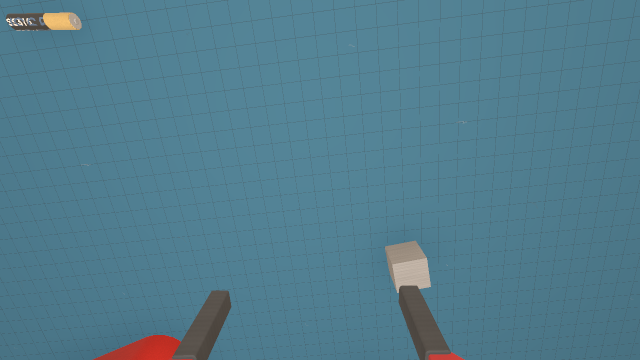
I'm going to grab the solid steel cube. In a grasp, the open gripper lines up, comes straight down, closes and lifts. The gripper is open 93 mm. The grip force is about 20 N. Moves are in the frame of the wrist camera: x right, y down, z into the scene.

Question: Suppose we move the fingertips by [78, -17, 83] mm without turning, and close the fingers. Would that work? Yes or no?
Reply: No

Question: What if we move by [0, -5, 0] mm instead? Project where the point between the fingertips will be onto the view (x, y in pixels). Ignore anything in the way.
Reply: [313, 286]

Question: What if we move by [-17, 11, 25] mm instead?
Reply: [289, 296]

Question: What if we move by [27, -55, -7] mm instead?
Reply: [364, 198]

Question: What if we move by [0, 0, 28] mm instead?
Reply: [314, 278]

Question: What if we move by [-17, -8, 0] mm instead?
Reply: [283, 282]

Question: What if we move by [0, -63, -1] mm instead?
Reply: [313, 183]
